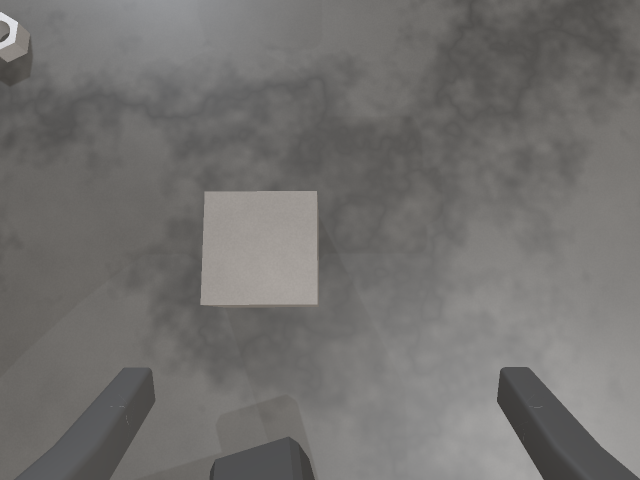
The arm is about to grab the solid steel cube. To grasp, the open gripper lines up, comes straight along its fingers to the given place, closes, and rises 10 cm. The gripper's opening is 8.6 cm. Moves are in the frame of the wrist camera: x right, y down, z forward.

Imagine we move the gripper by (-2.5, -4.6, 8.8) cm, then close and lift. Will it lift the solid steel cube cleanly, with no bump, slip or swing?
Yes

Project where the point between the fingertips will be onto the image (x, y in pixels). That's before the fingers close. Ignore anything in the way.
(266, 218)

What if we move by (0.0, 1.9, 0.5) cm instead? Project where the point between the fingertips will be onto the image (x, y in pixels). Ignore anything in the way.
(325, 452)

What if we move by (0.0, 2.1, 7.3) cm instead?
(323, 381)

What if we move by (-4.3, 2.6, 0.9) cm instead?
(164, 470)

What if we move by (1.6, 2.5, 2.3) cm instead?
(378, 447)

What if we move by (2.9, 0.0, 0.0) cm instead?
(440, 385)

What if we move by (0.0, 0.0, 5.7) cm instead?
(323, 338)

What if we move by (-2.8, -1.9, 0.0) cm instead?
(212, 309)

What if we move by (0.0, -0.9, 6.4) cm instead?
(323, 310)
